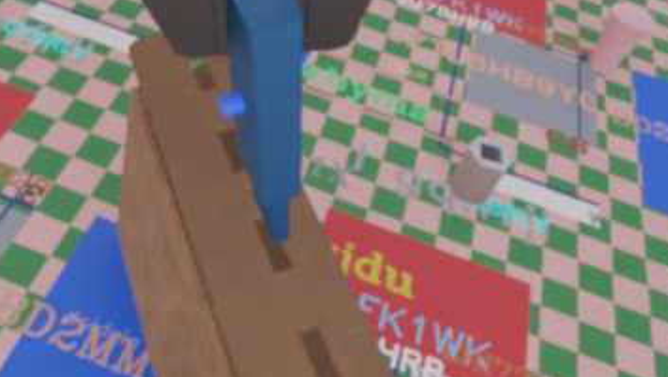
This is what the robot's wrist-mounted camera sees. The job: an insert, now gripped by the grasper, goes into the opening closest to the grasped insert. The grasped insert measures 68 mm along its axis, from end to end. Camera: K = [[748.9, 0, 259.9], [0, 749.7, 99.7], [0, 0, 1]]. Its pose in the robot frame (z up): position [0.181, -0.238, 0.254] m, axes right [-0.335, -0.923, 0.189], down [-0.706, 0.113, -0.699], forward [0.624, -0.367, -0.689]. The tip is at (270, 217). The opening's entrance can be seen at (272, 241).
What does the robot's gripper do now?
It's lined up and straight, so guide it straight in.
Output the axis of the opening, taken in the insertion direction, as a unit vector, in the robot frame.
[0.00, -0.24, -0.97]
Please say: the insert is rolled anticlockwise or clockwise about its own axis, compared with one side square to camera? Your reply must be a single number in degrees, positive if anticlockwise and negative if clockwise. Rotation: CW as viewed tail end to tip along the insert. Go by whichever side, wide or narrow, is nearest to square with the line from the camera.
18
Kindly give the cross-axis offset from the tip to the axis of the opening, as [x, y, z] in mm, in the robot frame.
[-0.1, -0.2, 0.0]
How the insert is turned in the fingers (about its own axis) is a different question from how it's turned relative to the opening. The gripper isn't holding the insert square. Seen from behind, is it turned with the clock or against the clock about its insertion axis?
It's turned against the clock.
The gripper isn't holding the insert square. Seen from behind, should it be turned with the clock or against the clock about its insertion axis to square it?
It should be turned with the clock.
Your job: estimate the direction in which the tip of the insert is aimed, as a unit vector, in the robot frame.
[0.00, -0.24, -0.97]
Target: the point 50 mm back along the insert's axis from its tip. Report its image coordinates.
(263, 67)
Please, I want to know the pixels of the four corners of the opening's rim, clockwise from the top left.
(254, 219), (270, 214), (291, 265), (275, 270)
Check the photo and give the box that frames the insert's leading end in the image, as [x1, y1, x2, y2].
[253, 191, 288, 244]
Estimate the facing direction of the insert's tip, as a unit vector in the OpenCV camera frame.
[0.04, 0.65, 0.76]
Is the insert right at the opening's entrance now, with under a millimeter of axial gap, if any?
No
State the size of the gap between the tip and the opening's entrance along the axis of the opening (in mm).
11 mm
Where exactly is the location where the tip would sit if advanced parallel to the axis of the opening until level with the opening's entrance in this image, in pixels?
(271, 241)
